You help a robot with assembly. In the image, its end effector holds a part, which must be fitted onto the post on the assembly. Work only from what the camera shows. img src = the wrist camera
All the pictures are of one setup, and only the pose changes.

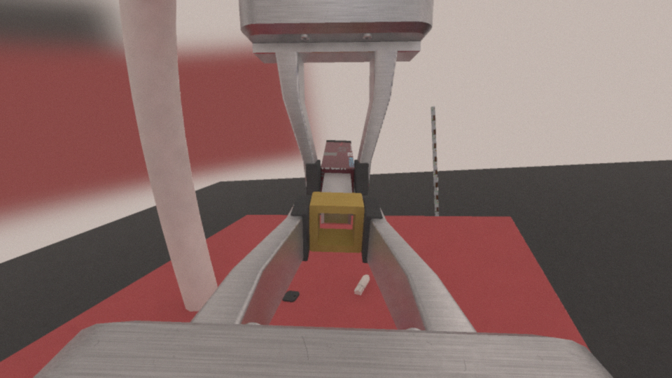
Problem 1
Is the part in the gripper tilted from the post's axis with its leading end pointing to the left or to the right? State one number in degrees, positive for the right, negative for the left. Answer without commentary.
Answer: 0
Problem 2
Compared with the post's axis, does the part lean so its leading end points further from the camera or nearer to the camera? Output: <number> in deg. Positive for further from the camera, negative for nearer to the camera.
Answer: 0
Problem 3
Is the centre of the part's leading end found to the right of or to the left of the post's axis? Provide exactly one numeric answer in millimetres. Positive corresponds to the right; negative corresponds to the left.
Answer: 0.2
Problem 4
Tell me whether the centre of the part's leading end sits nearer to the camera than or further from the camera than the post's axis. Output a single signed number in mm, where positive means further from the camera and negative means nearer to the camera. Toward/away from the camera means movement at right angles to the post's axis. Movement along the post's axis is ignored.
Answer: -0.3
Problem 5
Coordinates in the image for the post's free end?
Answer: (336, 212)

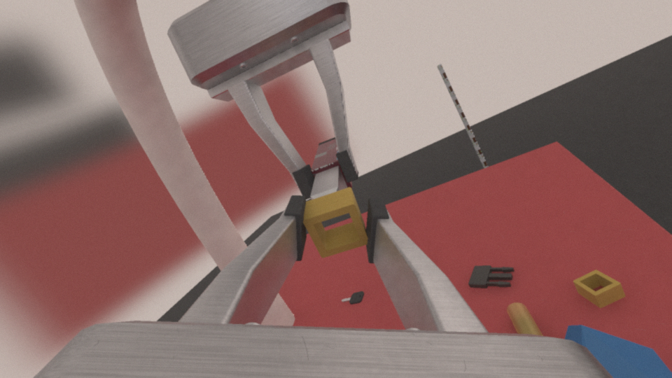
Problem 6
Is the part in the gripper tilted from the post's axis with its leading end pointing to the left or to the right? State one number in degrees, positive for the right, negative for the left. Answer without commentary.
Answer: -5
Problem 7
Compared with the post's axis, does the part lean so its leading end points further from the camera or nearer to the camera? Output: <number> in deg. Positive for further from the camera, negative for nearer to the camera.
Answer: -7
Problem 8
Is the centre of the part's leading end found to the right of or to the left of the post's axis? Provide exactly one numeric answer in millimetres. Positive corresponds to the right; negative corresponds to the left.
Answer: 3.6
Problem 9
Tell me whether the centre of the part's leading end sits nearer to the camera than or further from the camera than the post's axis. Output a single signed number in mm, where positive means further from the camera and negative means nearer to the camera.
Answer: -0.9
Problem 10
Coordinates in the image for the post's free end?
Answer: (329, 205)

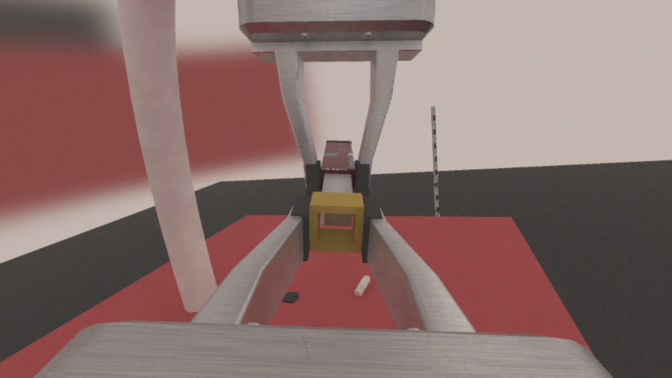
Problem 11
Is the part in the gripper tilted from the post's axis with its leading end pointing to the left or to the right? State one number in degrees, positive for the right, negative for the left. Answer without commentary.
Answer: 0
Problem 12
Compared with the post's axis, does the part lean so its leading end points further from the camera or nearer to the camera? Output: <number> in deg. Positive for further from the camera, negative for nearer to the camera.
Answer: 0
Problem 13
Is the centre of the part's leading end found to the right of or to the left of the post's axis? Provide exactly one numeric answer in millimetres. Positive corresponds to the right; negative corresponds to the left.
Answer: 0.0
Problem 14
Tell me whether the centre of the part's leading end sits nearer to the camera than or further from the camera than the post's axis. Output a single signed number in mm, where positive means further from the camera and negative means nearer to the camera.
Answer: 0.0
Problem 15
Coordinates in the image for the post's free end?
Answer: (336, 214)

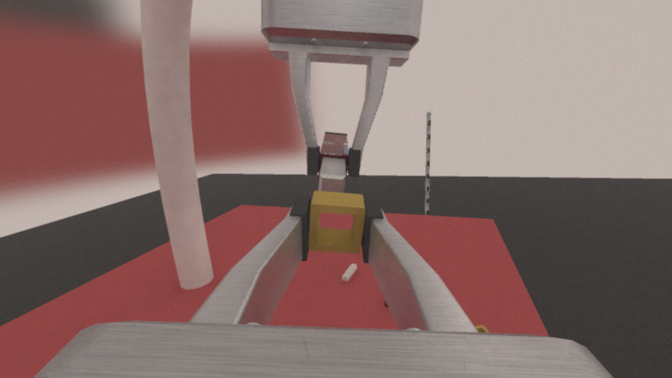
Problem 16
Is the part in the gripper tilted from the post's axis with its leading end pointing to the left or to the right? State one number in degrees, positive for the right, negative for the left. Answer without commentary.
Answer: 0
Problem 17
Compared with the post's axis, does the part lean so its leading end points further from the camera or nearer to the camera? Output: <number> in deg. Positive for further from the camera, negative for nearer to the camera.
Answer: 0
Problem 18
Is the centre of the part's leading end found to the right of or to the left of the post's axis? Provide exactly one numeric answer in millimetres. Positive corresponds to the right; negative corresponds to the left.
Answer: 4.0
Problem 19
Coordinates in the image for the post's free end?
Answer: (331, 188)

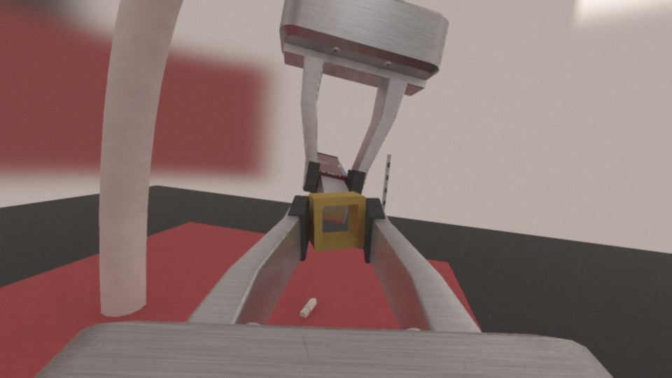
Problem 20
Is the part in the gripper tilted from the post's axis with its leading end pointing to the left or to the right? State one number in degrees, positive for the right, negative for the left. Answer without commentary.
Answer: -11
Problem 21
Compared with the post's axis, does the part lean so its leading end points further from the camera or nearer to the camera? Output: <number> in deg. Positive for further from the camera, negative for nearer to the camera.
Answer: 7
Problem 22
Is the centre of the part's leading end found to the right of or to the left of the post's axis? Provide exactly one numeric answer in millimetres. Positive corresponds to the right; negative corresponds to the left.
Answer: -2.2
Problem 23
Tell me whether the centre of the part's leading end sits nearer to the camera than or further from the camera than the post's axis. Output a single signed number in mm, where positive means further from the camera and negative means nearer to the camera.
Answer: -1.1
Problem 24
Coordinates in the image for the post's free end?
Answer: (334, 209)

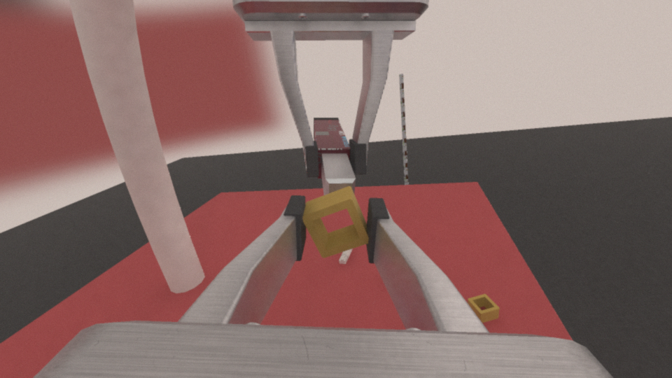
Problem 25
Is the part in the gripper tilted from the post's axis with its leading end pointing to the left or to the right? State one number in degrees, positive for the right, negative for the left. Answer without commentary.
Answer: 5
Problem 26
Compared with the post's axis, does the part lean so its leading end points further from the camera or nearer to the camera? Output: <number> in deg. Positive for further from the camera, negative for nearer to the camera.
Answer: 7
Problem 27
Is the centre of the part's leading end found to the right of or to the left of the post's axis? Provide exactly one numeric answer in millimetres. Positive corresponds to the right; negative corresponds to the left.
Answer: -4.4
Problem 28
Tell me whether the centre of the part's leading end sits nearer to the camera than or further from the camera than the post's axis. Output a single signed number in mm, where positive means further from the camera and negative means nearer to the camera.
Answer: 4.5
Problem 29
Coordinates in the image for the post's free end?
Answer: (340, 193)

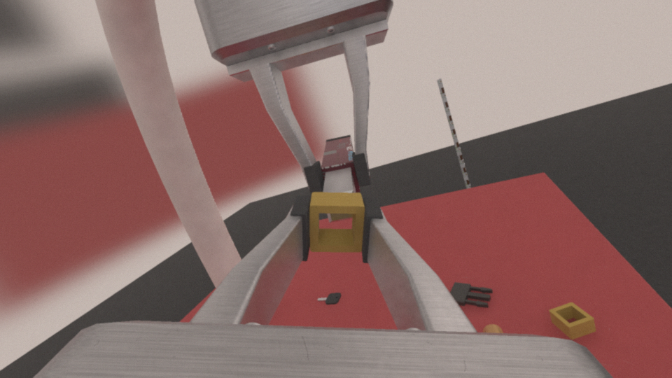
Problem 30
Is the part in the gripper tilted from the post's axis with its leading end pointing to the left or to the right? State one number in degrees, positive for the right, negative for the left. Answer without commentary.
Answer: -2
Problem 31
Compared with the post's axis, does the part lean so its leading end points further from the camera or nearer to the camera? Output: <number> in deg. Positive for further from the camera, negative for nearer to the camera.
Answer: 1
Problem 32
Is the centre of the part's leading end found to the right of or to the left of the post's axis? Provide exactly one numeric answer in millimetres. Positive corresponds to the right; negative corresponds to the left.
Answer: -2.7
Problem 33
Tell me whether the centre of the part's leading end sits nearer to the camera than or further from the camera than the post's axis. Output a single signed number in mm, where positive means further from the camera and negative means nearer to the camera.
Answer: 1.5
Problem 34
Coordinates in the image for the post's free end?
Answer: (340, 208)
